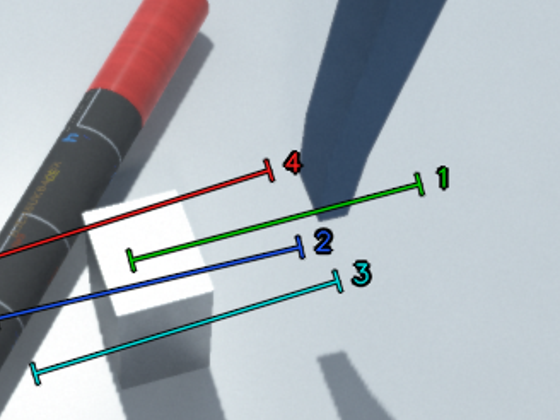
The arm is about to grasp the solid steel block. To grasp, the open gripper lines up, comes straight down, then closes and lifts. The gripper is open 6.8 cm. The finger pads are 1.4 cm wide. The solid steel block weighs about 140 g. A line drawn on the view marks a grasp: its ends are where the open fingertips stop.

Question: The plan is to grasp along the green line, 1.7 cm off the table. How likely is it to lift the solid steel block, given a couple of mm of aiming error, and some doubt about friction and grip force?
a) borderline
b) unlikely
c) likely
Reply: b
